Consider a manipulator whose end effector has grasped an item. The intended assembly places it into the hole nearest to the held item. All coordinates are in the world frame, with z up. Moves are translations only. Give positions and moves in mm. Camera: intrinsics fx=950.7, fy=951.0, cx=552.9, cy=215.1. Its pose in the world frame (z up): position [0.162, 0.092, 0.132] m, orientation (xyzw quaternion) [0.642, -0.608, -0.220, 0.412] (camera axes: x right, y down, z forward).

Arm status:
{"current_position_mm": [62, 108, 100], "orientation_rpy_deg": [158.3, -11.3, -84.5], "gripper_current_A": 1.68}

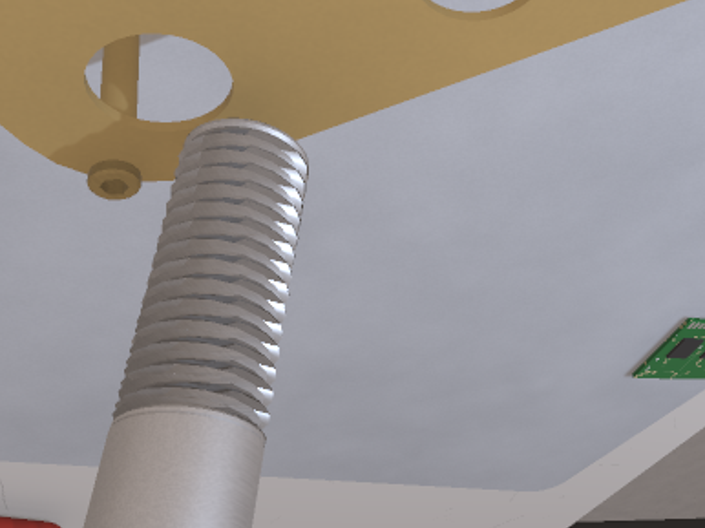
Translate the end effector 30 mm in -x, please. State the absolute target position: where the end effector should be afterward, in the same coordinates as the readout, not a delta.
[32, 108, 100]
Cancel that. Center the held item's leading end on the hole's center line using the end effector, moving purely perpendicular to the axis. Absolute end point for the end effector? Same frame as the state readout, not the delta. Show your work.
Now at [62, 108, 100]
Move by [5, 10, 0]
x: 62 + 5 = 67
y: 108 + 10 = 118
z: 100 + 0 = 100
Final answer: [67, 118, 100]
